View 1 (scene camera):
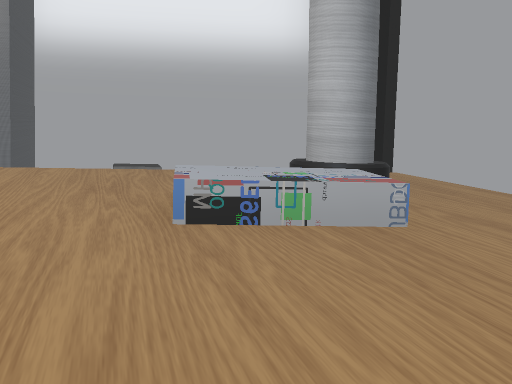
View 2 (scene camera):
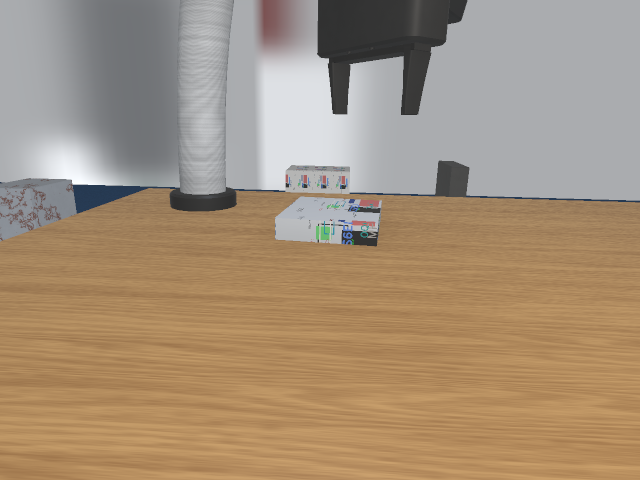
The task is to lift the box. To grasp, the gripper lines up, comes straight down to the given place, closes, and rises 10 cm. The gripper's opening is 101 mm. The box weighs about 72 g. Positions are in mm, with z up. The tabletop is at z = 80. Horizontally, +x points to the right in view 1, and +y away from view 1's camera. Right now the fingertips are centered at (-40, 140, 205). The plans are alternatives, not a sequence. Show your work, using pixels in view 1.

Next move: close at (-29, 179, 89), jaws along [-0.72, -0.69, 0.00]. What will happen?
Open fingertips: (197, 201) and (320, 192)
Their height above the table: 9 mm
Way in: a finger hits the box at (205, 177).
Answer: A finger hits the box on the way in.

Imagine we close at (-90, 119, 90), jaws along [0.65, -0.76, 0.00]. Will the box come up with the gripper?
Open fingertips: (96, 194) and (204, 217)
Their height above the table: 10 mm
Way in: clear.
Between the pads: nothing. They close 4 mm to the side of it.
Answer: No
